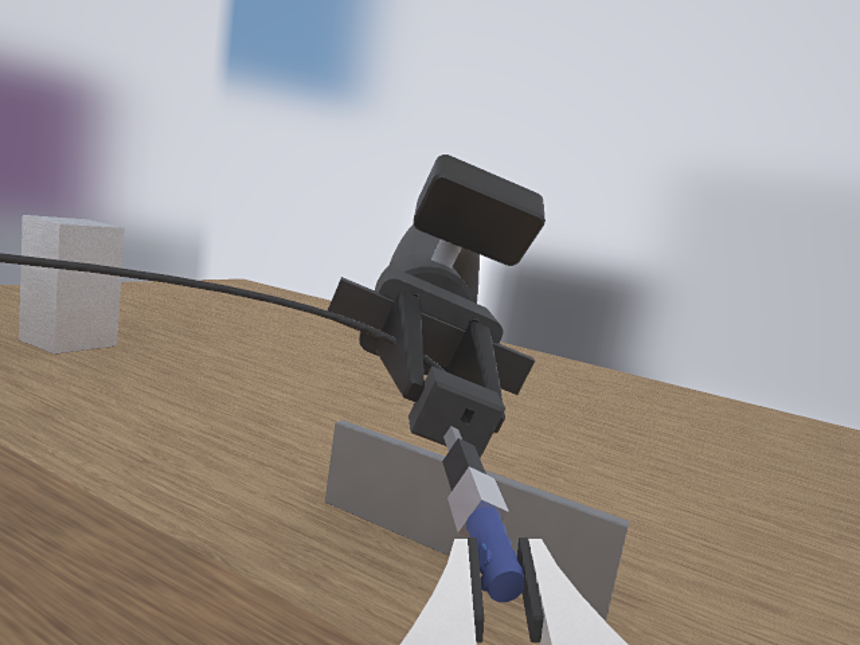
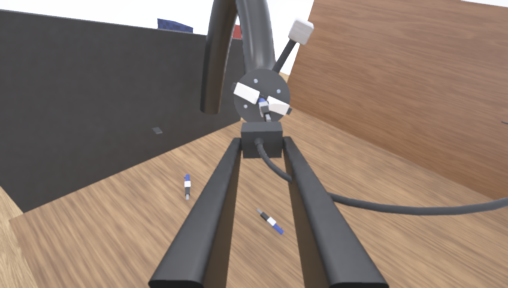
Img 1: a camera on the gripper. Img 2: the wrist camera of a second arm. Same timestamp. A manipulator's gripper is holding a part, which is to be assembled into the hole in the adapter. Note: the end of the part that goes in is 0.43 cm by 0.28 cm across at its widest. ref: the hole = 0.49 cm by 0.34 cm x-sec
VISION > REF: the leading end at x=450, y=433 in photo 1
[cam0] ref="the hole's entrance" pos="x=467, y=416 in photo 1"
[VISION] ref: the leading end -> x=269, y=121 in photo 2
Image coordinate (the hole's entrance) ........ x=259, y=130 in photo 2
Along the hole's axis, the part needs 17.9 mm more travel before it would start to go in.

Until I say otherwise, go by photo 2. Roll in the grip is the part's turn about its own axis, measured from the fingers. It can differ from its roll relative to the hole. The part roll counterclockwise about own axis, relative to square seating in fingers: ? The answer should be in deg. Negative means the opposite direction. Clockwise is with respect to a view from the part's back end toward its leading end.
-32

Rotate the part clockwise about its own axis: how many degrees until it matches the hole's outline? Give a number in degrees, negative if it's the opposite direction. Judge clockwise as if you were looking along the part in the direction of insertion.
-7

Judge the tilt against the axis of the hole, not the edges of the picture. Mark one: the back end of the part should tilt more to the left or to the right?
right

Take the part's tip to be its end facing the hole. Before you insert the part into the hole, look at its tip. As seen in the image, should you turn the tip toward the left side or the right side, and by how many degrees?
The left side, 5 degrees

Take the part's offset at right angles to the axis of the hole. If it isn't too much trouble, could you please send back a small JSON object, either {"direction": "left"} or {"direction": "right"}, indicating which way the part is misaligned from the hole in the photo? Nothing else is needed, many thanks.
{"direction": "right"}

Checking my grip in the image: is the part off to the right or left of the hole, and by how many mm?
Right, 8.3 mm

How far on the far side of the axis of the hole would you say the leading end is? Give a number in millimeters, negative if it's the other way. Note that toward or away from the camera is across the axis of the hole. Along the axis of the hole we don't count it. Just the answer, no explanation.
1.2

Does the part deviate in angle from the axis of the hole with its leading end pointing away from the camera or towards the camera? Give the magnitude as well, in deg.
Towards, 3°
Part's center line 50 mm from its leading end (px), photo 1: x=490, y=543
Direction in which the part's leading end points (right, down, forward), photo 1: [-0.15, -0.33, 0.93]
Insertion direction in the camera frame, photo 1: [-0.09, -0.25, 0.96]
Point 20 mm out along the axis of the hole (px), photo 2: x=259, y=119
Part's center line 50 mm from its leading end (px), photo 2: x=262, y=105
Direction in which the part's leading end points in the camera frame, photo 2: [0.06, 0.46, -0.88]
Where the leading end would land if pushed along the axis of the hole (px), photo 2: x=270, y=131
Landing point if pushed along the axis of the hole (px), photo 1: x=444, y=410
